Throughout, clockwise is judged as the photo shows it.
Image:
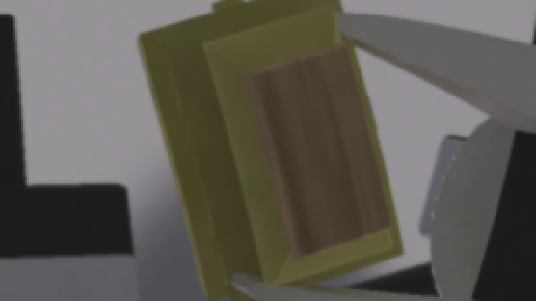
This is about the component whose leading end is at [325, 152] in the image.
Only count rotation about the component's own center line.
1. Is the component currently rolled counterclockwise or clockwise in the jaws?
counterclockwise

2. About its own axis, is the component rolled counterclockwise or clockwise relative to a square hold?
counterclockwise
